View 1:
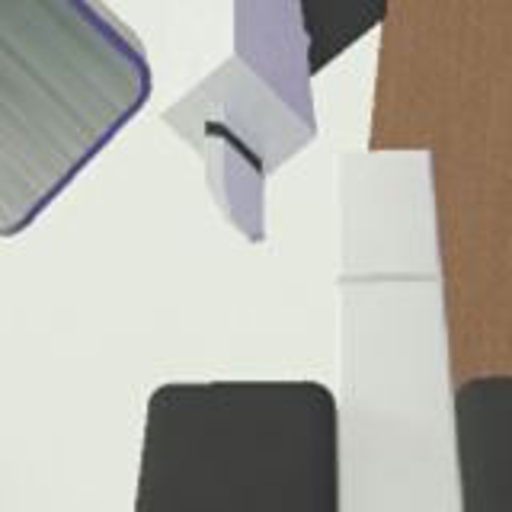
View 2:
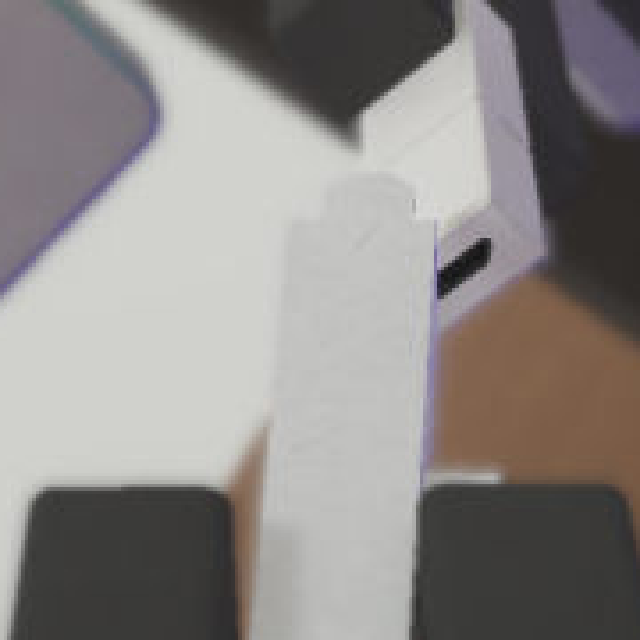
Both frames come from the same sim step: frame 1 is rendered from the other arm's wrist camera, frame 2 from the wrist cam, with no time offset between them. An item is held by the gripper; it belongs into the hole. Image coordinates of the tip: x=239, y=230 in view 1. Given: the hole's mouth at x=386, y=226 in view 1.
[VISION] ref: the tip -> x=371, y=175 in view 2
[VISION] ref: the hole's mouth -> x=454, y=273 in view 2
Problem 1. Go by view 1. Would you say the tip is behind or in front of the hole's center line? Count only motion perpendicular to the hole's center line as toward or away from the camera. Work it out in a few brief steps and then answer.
View 1: tip at x=239, y=230, hole at x=386, y=226
View 2: tip at x=371, y=175, hole at x=454, y=273
Let g be the gap along the axis, d the offset away from view 1's camera, and s the offset to the right in view 1
s ≈ -8.6 mm
In view 1 it looks 0.0 mm out along the axis: 0.49 g - 0.87 d - 0.06 s = 0.0
In view 2 it looks -4.4 mm across the axis (right is positive): 0.77 d + 0.63 s = -4.4
Solving: g = 1.3 mm, d = 1.3 mm
=> Behind
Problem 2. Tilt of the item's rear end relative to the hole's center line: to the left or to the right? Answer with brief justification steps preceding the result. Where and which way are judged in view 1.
Tip at x=239, y=230
30 mm back along its center line: x=237, y=11
If it were straight, that would be at x=254, y=19
The difference has a component of 17.1 px to the left
At about 13.94 px/mm, that's 17.1 / 13.94 = 1.2 mm
Its rear end leans asin(1.2 / 30) = 2° that way, so its tip points to the right
=> Left
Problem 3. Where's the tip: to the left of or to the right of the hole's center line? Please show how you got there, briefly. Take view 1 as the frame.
Tip at x=239, y=230, hole at x=386, y=226
Gap along the axis ≈ 1.5 mm
Pushed straight in, it lands at x=238, y=243
Its miss has a component of 148.0 px to the left
Scale that way ≈ 17.19 px/mm
Offset = 148.0 / 17.19 = 8.6 mm
=> Left
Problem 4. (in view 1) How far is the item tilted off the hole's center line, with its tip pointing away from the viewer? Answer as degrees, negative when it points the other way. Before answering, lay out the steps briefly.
Tip at x=239, y=230
30 mm back along its center line: x=237, y=11
If it were straight, that would be at x=254, y=19
The difference has a component of 7.8 px toward the viewer
At about 12.85 px/mm, that's 7.8 / 12.85 = 0.6 mm
Its rear end leans asin(0.6 / 30) = 1° that way, so its tip points away from the viewer
=> 1
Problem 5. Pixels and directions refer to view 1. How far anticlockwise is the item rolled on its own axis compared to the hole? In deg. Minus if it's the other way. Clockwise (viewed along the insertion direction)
-39
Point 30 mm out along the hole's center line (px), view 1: x=375, y=13
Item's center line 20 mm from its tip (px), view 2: x=358, y=338
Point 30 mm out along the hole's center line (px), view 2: x=480, y=564
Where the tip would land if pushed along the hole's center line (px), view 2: x=370, y=163
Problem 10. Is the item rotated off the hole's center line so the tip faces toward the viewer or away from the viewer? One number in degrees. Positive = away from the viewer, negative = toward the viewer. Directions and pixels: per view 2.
1
